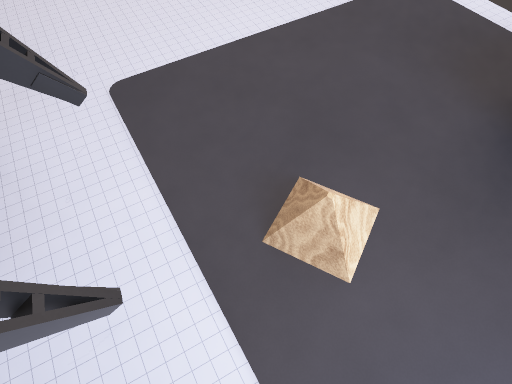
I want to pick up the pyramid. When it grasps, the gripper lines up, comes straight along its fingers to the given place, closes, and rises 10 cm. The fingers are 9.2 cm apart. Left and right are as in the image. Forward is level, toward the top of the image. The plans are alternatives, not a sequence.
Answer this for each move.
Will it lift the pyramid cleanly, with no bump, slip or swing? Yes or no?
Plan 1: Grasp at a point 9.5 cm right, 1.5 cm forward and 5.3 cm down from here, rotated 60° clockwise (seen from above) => No
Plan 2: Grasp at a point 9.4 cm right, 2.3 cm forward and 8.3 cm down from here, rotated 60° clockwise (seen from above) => No
